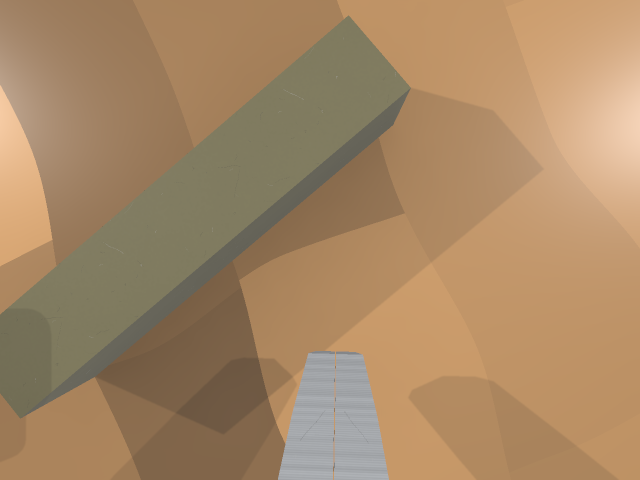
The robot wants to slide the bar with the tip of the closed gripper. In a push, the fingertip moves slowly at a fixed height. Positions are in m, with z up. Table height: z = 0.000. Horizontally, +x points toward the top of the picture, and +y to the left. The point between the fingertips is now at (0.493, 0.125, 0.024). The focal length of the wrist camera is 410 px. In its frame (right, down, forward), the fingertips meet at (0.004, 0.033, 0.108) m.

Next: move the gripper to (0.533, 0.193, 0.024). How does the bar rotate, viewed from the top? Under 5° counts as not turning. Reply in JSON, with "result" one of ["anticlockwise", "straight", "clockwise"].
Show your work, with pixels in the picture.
The push goes from (335, 363) to (84, 210).
In the picture, it goes mostly left.
The center of mass is at (202, 222). Projected to the push's height, it's at (193, 221).
The push's line passes below the center of mass.
Pushing left, below the center of mass, turns it clockwise.
Answer: {"result": "clockwise"}

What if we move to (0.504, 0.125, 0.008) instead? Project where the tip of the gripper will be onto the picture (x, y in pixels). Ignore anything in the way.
(335, 311)

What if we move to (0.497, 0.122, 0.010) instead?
(346, 333)
